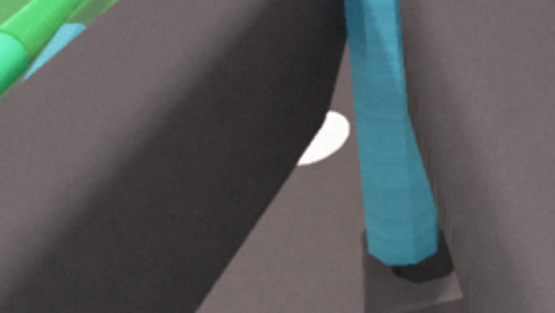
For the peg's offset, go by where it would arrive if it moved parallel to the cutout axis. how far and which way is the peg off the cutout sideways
2.1 mm left

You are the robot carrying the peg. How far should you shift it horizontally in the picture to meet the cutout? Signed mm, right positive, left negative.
+2.1 mm

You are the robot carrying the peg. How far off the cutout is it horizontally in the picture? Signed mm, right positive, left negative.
-2.1 mm

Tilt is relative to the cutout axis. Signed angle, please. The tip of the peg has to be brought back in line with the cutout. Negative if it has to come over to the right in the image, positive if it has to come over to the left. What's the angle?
-11.5°

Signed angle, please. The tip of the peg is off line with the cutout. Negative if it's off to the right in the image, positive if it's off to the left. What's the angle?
11.5°

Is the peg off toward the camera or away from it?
away

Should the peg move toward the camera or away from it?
toward
